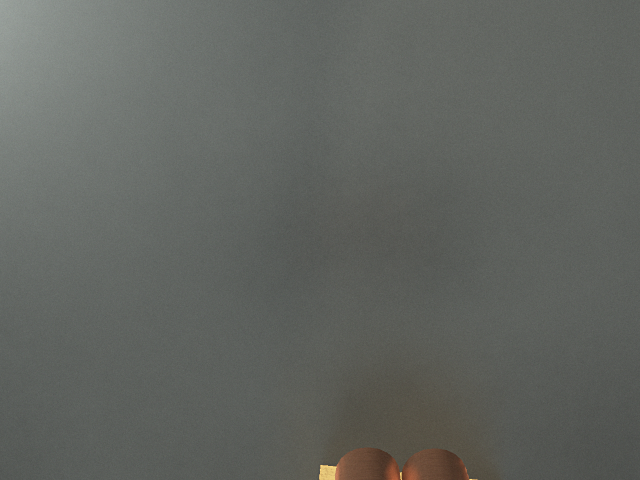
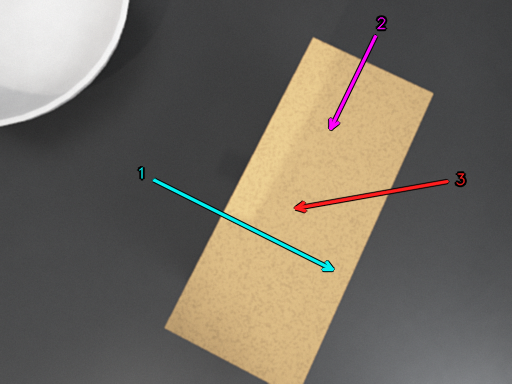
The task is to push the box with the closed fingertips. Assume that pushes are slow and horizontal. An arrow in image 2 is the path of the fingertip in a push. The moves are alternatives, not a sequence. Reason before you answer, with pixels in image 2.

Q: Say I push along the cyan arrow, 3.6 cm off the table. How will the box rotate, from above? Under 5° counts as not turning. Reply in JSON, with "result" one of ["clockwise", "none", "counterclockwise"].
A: Center of mass: [293, 213]
Path: [154, 180] to [332, 269]
Looking along the push, its line passes 1.6 cm right of the center of mass.
Pushing on the right turns it counterclockwise.
Answer: {"result": "counterclockwise"}

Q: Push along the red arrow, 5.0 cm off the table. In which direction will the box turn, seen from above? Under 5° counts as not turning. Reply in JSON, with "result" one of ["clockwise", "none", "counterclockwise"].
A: Center of mass: [293, 213]
Path: [447, 181] to [296, 208]
Looking along the push, its line passes 0.2 cm right of the center of mass.
The fingertip meets that side 37° from head-on, so it slides along it, and the force ends up right of the center of mass.
That turns it counterclockwise.
Answer: {"result": "counterclockwise"}
